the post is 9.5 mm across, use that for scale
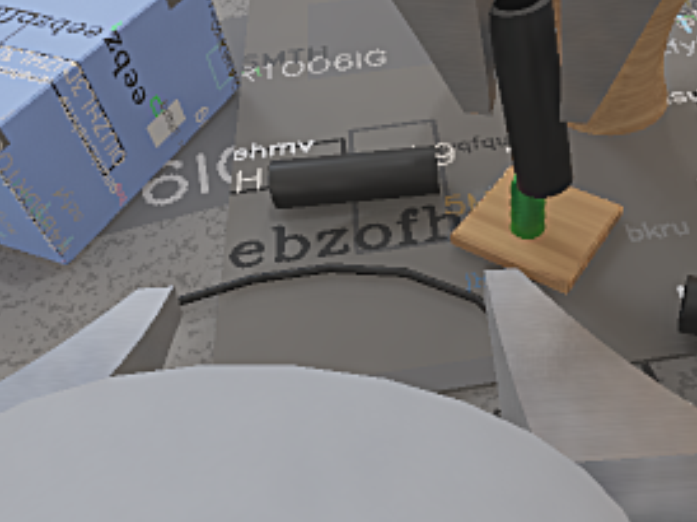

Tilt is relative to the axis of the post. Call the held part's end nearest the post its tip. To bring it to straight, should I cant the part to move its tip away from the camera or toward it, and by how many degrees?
Tip away from the camera, 4°
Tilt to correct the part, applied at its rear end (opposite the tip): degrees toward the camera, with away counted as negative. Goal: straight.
4°
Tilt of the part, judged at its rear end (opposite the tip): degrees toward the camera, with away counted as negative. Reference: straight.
-4°
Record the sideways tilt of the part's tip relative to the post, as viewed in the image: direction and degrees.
Right, 8°
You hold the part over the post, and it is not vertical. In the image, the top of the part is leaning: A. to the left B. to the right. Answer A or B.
A
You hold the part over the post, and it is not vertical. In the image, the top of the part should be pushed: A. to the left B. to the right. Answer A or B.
B
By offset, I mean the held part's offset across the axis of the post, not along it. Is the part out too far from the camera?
No
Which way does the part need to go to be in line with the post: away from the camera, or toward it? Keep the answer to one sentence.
It needs to go away from the camera.
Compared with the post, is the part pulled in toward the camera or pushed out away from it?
Pulled in
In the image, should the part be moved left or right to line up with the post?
Left
